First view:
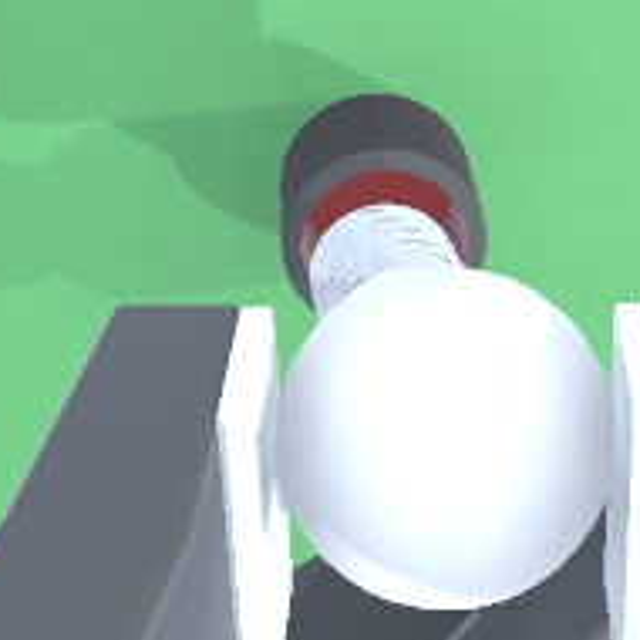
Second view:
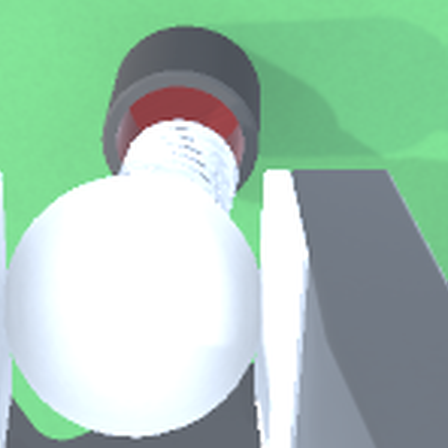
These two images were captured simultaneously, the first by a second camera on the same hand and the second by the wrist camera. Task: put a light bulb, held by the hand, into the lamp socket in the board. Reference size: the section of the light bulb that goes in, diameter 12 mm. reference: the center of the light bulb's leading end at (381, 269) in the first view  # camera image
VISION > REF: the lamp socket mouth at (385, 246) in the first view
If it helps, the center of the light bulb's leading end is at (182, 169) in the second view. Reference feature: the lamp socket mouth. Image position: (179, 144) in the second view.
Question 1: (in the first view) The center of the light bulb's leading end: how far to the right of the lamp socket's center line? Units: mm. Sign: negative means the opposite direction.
-1
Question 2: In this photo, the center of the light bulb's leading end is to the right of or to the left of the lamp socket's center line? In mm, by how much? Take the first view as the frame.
1 mm left
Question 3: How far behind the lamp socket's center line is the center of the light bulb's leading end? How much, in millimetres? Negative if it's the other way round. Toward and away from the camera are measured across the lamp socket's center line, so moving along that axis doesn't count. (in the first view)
0
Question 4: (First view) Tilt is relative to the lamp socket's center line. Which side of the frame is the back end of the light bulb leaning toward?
Right
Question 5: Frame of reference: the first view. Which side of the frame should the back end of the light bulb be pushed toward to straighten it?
Left
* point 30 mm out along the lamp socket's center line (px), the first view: (413, 439)
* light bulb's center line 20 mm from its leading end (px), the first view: (429, 393)
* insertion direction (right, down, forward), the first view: [-0.09, -0.47, 0.88]
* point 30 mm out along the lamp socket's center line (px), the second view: (157, 297)
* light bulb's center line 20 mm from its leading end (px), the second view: (146, 269)
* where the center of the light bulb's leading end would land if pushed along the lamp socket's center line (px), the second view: (185, 148)
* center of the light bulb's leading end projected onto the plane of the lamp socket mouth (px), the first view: (377, 243)
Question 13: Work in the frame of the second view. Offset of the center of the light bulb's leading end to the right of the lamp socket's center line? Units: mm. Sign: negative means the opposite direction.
1
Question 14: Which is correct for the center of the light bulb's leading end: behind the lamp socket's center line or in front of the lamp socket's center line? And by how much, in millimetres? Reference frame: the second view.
0 mm
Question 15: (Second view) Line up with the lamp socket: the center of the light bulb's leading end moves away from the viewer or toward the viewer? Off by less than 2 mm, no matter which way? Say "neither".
neither
